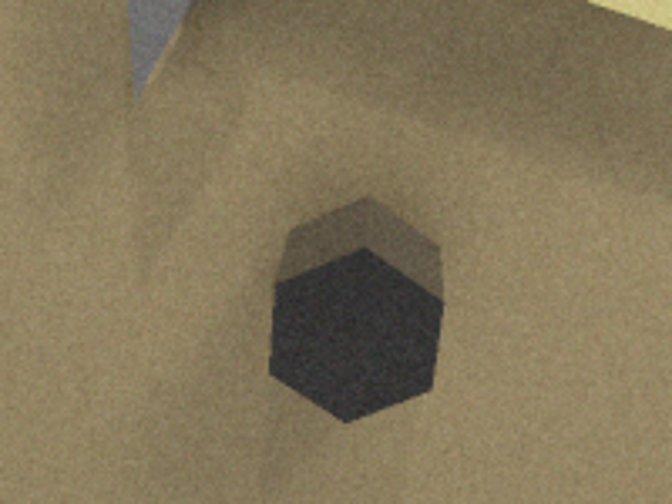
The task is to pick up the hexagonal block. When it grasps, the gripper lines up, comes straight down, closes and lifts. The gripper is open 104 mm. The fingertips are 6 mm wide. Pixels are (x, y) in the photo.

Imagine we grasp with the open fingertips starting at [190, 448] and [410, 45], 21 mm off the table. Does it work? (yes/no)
no
